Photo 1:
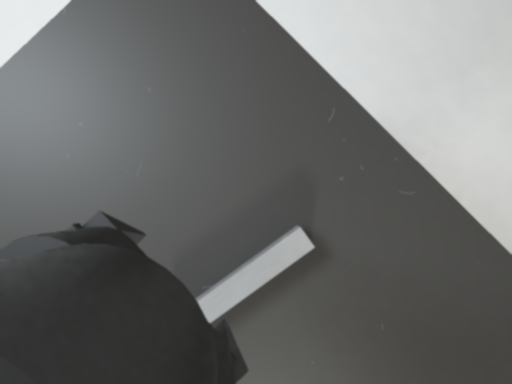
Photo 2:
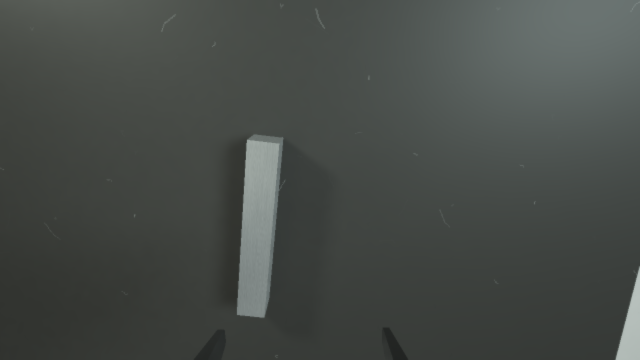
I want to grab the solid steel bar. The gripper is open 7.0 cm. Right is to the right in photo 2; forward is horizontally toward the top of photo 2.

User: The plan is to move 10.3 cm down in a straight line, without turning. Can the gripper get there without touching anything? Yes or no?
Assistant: Yes
